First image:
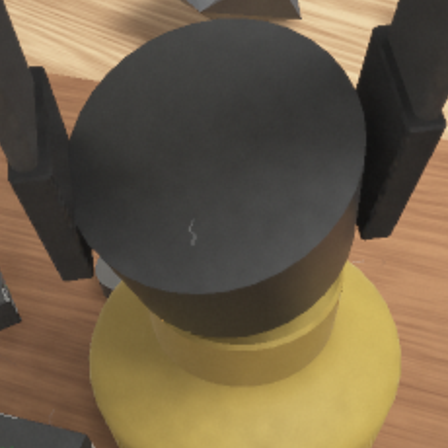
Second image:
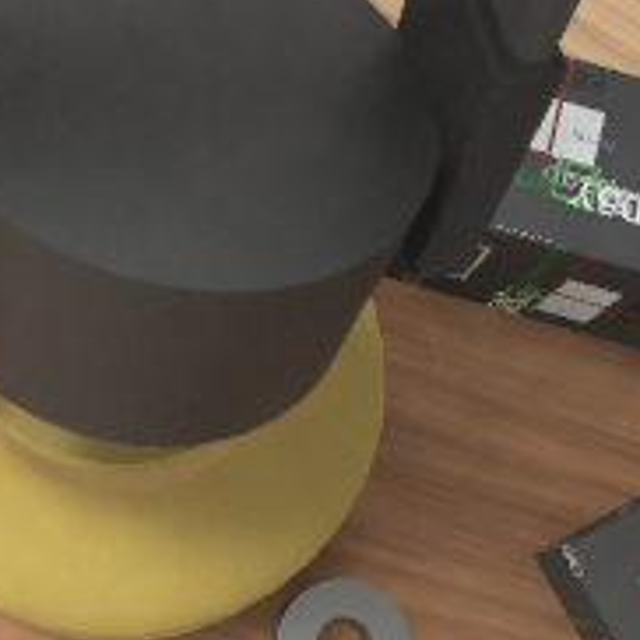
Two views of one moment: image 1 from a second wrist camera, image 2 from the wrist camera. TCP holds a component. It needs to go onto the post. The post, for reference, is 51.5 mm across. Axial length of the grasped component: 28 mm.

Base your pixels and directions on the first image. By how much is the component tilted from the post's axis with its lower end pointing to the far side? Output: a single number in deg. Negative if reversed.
18
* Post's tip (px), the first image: (242, 264)
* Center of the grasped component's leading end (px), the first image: (232, 222)
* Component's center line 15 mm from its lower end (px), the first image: (220, 187)
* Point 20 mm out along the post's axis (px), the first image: (241, 202)
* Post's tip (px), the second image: (120, 294)
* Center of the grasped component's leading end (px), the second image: (138, 260)
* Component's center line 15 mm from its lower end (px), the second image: (160, 171)
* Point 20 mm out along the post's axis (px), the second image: (121, 233)
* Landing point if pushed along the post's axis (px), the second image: (136, 299)
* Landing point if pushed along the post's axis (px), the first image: (233, 262)
